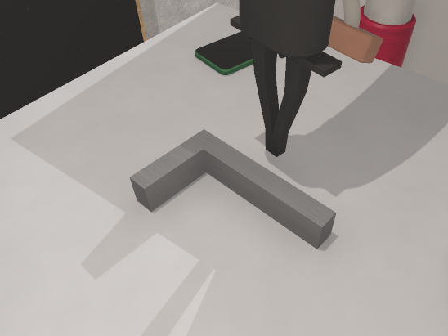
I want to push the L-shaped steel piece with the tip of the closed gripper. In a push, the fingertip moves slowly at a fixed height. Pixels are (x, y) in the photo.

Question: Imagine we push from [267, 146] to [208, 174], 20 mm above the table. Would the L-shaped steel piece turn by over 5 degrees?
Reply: Yes.
